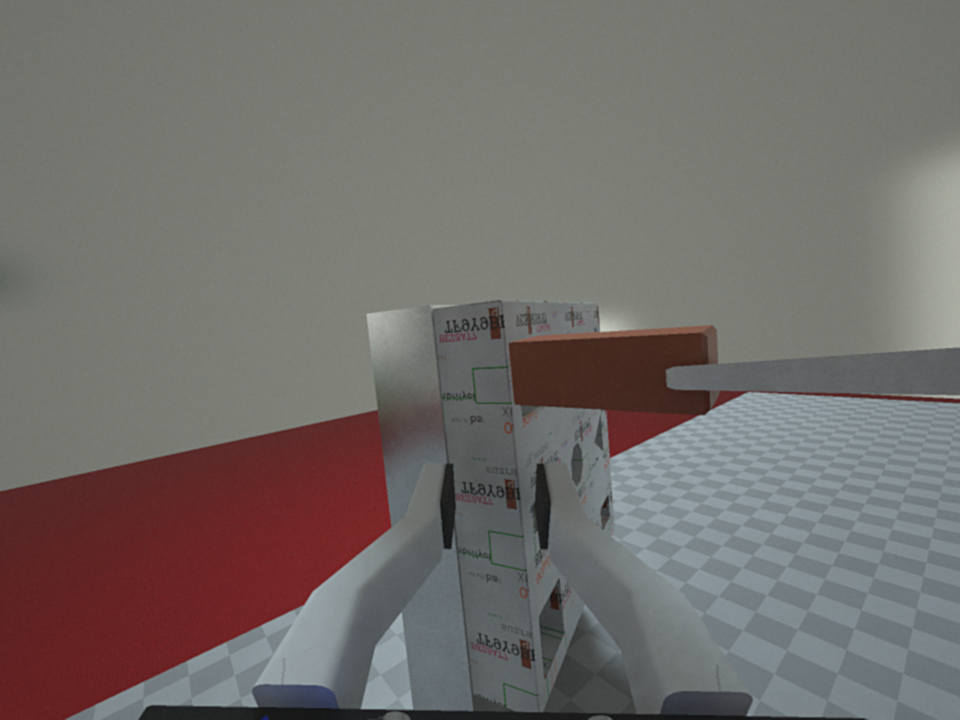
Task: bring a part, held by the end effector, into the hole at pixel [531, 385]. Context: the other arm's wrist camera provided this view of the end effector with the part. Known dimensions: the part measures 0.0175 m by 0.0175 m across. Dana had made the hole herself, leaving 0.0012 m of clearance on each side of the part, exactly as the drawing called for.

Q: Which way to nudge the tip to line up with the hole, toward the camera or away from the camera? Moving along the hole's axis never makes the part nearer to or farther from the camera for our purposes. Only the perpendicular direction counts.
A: Away
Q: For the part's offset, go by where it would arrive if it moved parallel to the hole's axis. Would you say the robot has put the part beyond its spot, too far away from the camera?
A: No
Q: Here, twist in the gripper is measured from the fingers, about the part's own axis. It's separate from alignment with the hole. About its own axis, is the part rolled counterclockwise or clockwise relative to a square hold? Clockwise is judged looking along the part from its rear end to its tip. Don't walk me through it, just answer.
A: Counterclockwise
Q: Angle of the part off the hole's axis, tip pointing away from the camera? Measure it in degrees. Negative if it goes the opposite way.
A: 8
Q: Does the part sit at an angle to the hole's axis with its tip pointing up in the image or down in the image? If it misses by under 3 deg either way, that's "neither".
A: neither
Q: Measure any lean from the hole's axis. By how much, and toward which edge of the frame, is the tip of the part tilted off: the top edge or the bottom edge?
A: 2° toward the top edge
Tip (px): [524, 368]
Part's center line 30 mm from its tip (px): [629, 367]
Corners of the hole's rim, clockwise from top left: [518, 361], [538, 355], [543, 406], [523, 418]
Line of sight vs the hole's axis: 68 deg
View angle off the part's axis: 60 deg
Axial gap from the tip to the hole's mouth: 10 mm
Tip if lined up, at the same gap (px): [557, 385]
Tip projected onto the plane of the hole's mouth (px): [494, 369]
